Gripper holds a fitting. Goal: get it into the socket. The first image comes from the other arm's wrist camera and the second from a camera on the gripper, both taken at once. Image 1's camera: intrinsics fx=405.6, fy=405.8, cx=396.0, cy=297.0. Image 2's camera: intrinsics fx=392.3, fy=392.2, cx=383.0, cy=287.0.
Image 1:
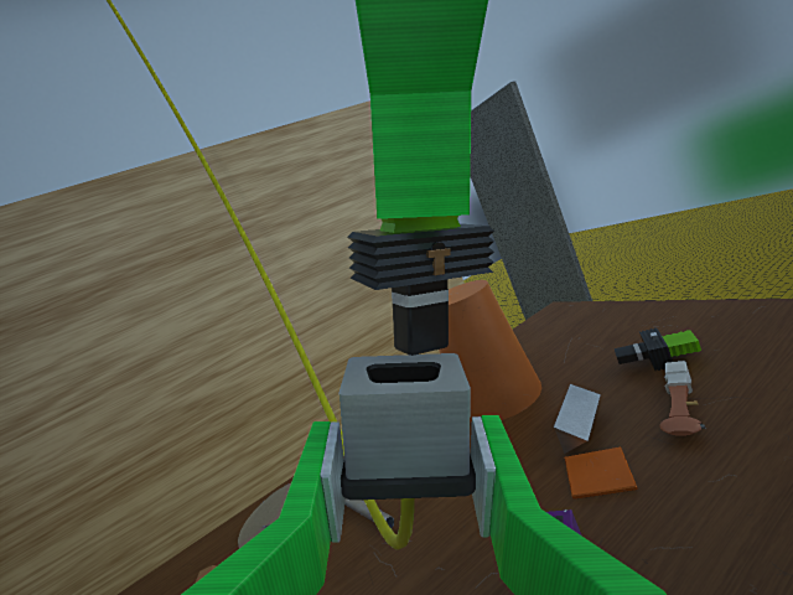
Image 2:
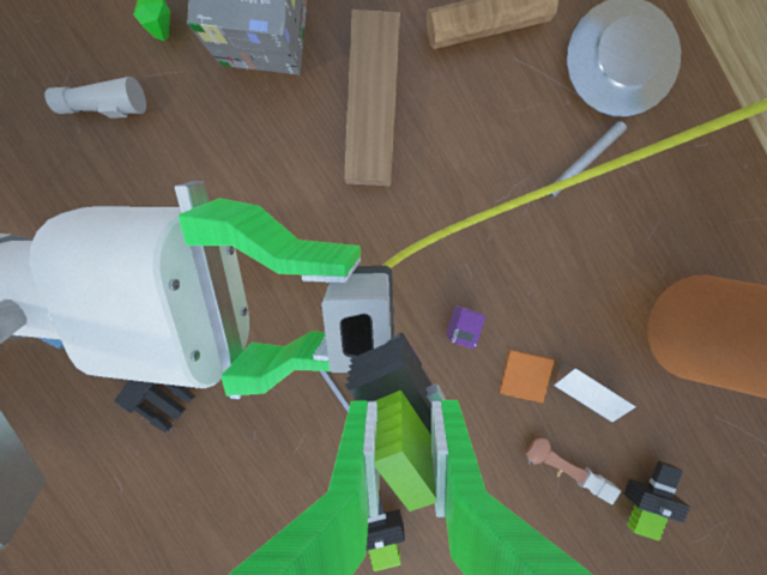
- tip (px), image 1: (423, 347)
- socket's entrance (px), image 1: (403, 372)
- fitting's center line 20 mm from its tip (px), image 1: (421, 283)
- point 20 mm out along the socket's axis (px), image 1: (400, 299)
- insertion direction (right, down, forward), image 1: [0.04, 0.97, 0.25]
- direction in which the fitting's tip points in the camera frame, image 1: [0.04, 0.97, 0.25]
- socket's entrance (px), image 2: (357, 337)
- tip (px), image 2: (402, 351)
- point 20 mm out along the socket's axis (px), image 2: (351, 370)
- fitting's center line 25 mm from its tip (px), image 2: (403, 396)
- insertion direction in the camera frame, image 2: [0.03, -0.43, 0.90]
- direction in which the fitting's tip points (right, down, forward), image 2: [0.03, -0.43, 0.90]
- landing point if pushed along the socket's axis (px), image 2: (402, 351)
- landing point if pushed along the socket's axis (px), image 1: (423, 347)
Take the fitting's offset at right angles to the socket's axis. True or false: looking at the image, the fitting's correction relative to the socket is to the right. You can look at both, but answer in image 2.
False
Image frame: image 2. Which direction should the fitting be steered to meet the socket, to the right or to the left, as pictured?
It should be steered to the left.
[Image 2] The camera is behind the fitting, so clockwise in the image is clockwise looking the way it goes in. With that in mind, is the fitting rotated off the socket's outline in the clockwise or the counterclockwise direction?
It's rotated off in the counterclockwise direction.
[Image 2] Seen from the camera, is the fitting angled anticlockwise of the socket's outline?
Yes
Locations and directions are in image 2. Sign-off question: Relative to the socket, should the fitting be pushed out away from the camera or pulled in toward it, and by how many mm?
In toward the camera, 4.6 mm
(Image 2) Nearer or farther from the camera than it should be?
farther
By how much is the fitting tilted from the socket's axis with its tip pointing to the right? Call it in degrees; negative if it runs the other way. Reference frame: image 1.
0.0
